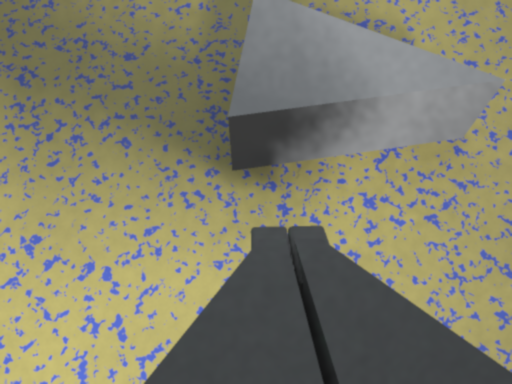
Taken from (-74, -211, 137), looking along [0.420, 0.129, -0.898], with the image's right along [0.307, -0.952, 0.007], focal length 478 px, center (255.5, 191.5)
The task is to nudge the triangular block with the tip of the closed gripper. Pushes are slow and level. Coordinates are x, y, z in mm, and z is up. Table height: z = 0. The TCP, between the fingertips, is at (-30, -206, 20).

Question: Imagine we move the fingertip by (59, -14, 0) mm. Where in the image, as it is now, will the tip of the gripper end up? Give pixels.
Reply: (383, 81)

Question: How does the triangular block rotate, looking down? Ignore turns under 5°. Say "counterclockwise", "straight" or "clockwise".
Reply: counterclockwise
